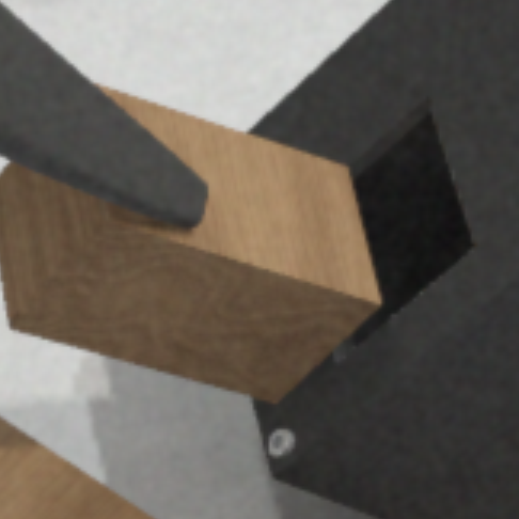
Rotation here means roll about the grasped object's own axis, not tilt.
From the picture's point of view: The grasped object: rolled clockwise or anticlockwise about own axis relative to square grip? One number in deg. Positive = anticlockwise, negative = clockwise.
29

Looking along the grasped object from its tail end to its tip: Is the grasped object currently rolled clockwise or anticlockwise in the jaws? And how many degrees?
Anticlockwise, 29°

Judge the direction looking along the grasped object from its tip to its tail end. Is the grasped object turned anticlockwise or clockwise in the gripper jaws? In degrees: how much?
Clockwise, 29°
